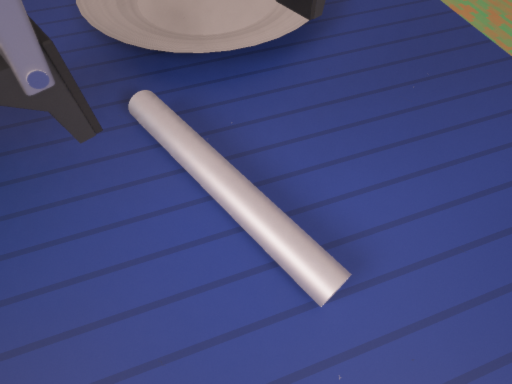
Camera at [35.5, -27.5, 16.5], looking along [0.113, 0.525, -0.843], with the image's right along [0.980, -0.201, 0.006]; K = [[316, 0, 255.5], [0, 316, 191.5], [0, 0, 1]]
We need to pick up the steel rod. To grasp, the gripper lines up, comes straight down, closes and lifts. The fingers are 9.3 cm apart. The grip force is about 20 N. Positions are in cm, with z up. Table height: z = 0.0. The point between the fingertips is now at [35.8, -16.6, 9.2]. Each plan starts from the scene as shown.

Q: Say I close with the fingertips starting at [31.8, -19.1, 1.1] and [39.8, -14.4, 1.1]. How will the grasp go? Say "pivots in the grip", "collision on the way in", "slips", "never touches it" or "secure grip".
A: secure grip

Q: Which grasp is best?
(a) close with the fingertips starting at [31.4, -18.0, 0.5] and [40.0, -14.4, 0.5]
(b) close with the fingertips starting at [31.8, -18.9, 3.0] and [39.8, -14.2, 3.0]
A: (a)

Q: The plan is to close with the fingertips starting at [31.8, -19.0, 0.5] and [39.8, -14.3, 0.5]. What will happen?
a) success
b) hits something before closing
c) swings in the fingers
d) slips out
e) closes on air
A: a
